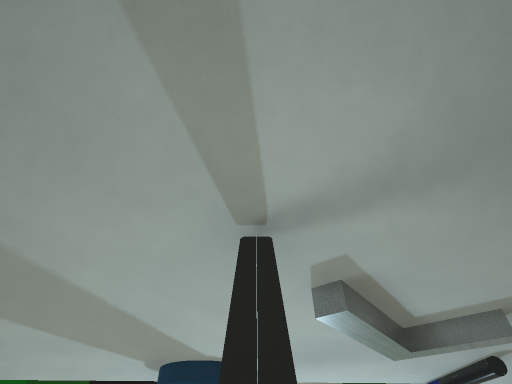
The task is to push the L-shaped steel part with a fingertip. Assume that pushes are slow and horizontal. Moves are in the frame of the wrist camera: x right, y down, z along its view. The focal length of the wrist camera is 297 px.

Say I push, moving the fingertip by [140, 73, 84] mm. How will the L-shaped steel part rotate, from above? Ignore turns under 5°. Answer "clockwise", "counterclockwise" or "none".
clockwise
